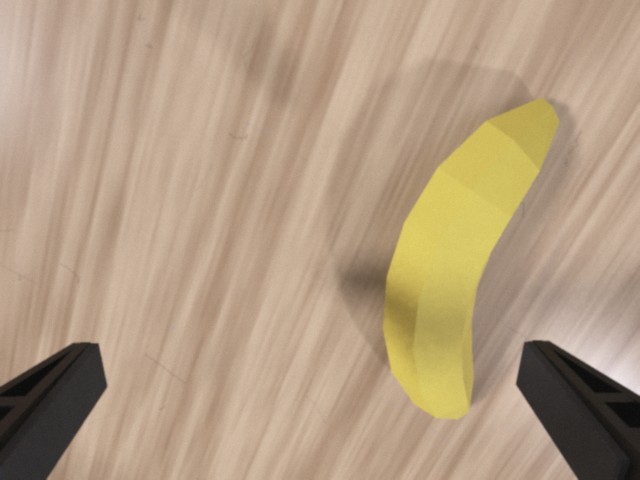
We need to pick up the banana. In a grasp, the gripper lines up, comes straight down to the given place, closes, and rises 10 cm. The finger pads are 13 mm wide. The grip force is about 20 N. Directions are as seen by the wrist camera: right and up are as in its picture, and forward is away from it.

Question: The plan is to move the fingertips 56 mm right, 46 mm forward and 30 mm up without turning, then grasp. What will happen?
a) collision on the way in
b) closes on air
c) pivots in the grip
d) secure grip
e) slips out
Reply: d

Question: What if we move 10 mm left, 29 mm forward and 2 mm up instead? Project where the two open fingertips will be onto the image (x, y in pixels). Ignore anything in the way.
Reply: (119, 331) and (447, 329)

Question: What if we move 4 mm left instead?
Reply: (87, 364) and (502, 362)

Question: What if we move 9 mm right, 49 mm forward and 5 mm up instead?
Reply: (195, 310) and (481, 309)

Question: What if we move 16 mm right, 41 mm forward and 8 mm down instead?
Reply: (209, 354) and (509, 353)
